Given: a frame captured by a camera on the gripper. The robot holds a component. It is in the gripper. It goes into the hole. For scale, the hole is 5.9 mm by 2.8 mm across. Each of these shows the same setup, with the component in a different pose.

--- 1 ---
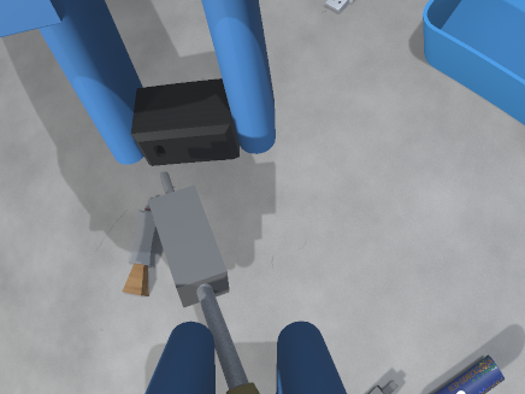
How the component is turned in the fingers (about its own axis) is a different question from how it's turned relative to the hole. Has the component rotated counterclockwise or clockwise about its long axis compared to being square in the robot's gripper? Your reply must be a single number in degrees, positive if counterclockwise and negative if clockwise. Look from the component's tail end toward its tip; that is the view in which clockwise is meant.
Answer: 1
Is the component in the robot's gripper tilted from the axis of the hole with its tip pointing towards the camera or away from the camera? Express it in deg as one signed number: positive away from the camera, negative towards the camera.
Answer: 8
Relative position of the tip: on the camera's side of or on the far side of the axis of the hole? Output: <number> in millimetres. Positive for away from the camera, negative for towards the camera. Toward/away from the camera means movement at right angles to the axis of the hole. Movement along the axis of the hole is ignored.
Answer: -0.8
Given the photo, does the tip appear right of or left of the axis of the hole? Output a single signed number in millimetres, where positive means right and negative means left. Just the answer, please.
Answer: 1.7
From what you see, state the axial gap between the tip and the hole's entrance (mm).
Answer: 7.8

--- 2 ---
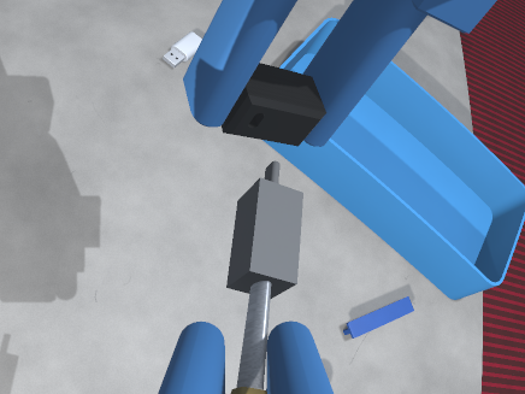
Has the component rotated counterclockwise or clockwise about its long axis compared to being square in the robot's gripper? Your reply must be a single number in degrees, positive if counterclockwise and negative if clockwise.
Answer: -25
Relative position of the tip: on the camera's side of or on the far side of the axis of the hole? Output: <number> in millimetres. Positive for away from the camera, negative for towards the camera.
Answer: -0.8
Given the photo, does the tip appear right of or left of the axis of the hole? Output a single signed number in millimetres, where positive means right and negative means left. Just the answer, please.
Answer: 0.8
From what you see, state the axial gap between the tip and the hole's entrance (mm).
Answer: 16.0
